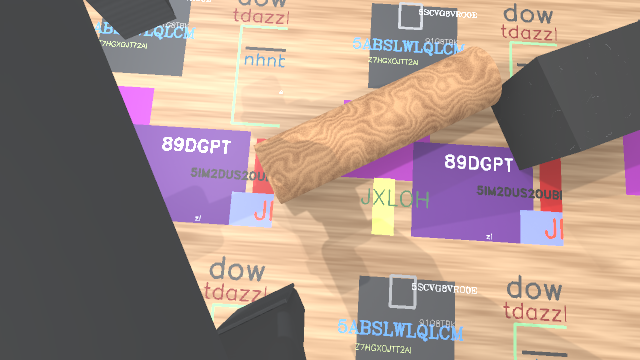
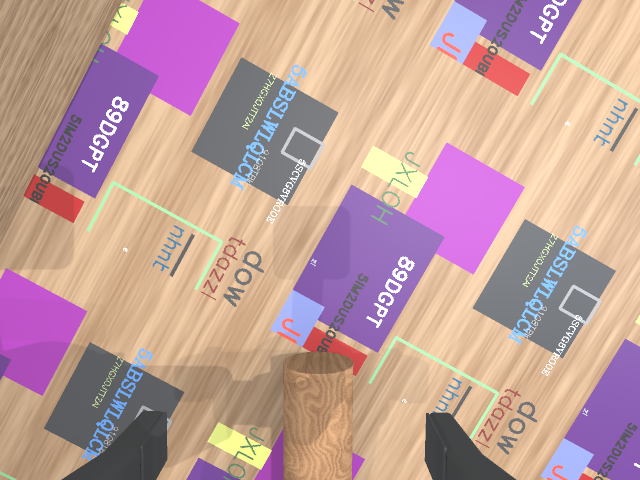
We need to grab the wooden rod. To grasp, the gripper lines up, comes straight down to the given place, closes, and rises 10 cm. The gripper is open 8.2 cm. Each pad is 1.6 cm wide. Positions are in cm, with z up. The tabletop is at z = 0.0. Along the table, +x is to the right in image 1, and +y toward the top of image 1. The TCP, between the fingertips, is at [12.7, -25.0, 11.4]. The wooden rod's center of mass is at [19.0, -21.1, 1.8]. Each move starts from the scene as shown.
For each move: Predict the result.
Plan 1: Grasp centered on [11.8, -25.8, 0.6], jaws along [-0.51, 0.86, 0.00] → The fingers miss it, and close on air.
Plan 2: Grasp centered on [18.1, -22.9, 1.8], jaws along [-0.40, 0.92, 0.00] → It's held firmly, and lifts cleanly.
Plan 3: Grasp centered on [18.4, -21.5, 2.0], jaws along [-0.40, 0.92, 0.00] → It's held firmly, and lifts cleanly.
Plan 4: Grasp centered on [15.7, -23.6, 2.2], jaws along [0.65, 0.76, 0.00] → A finger hits the wooden rod on the way in.
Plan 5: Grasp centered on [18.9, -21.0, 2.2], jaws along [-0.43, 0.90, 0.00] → It's held firmly, and lifts cleanly.
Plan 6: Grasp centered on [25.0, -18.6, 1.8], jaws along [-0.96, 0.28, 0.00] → A finger hits the block on the way in.
